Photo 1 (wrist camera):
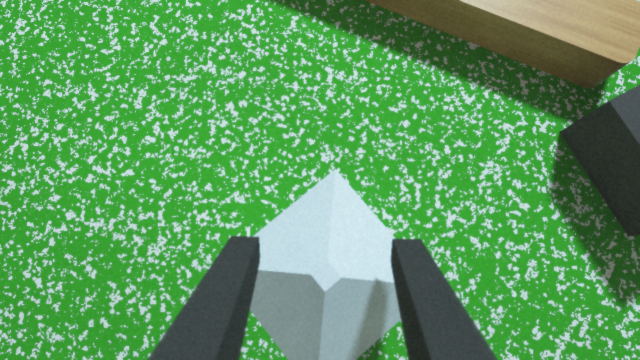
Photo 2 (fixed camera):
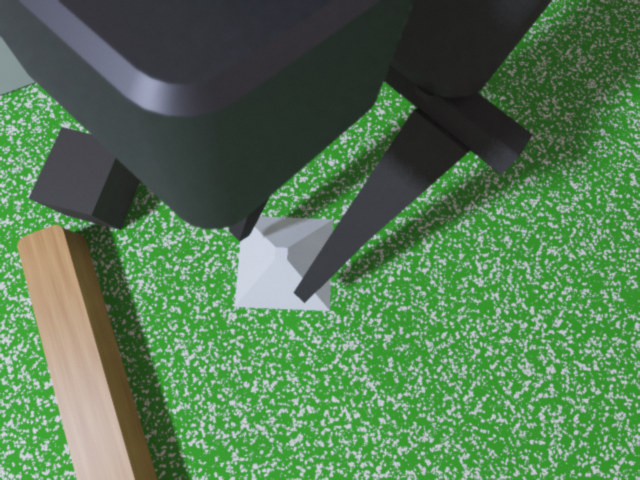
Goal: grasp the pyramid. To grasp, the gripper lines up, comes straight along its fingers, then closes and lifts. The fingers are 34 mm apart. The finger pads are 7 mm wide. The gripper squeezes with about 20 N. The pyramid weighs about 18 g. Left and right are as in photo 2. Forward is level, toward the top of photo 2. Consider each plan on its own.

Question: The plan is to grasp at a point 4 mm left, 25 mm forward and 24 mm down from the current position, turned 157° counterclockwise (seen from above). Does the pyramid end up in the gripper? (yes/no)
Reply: no

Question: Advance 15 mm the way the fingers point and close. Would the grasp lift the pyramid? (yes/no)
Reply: no
